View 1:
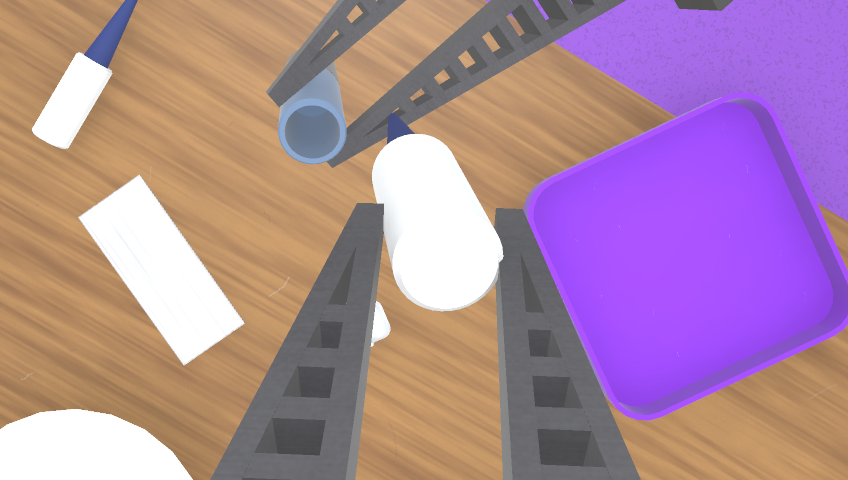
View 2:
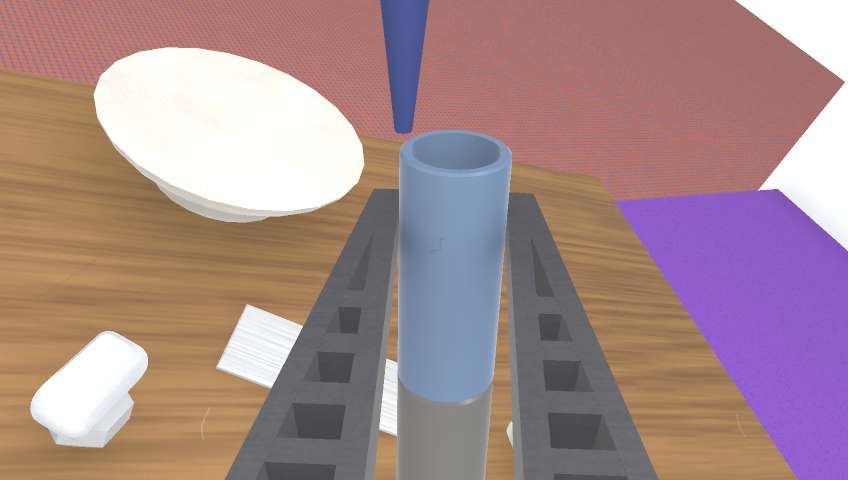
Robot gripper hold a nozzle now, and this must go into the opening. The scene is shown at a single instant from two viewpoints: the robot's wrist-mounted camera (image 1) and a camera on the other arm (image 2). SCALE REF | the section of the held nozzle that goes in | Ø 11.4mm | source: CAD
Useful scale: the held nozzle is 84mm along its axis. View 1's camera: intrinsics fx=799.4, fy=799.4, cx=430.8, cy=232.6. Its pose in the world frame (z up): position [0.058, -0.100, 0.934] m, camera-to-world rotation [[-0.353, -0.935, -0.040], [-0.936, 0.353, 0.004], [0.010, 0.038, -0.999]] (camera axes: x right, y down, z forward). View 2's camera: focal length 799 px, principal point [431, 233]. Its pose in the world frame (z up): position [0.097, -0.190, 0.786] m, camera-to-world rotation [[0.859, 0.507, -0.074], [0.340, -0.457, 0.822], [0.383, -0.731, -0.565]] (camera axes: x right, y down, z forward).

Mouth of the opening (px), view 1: [312, 132]
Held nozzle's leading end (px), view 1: [392, 117]
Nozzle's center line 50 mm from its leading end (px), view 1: [419, 186]
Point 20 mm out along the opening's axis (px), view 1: [313, 155]
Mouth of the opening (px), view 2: [455, 150]
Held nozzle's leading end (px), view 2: [403, 130]
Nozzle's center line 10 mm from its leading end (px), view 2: [404, 53]
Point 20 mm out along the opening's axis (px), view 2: [461, 22]
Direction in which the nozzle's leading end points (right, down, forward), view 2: [-0.03, 0.87, 0.49]
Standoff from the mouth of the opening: 11 mm
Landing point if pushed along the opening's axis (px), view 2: [402, 206]
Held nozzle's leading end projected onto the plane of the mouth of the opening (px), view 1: [388, 106]
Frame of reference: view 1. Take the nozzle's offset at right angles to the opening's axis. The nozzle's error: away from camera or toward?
Toward the camera.
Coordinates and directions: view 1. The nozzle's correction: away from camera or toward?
Away from the camera.
